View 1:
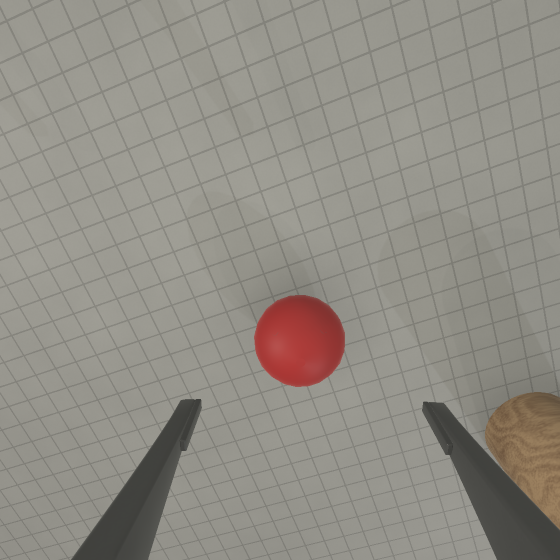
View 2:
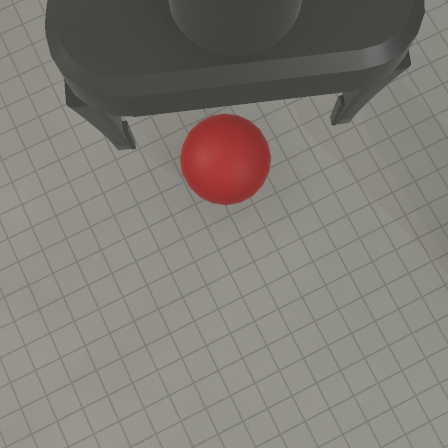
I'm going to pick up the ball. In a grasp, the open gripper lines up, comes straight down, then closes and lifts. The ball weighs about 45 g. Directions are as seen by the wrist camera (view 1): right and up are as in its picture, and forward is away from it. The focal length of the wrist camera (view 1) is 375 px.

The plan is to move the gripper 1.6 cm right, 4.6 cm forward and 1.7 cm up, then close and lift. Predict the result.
It's held firmly, and lifts cleanly.

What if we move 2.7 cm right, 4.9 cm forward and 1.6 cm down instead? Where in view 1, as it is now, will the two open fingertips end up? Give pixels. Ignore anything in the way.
(266, 402) and (436, 404)
